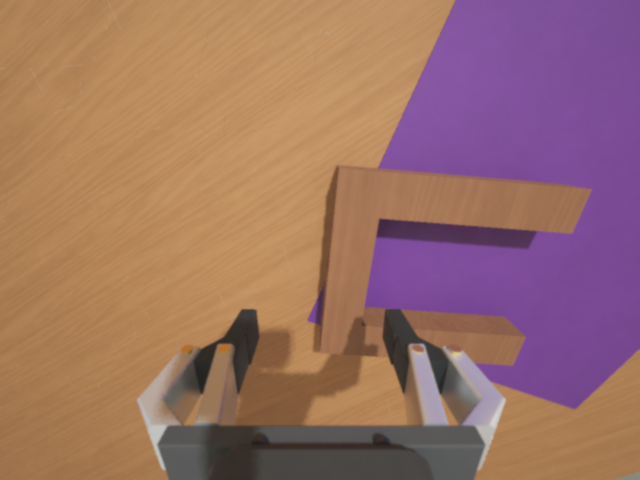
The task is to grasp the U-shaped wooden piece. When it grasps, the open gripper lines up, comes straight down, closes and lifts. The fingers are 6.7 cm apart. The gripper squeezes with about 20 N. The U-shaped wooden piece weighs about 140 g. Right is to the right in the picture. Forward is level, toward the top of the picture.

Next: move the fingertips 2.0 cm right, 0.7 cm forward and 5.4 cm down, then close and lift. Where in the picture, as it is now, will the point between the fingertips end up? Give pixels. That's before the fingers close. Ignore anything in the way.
(348, 266)

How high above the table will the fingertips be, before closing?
0.6 cm

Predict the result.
It's held firmly, and lifts cleanly.

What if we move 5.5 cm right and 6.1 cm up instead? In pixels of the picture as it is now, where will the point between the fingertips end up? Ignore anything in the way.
(496, 451)

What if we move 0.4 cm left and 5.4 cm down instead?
(315, 275)

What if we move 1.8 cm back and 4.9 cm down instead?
(320, 300)

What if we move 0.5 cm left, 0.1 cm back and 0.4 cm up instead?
(311, 330)

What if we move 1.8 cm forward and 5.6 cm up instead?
(321, 395)

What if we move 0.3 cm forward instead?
(320, 319)
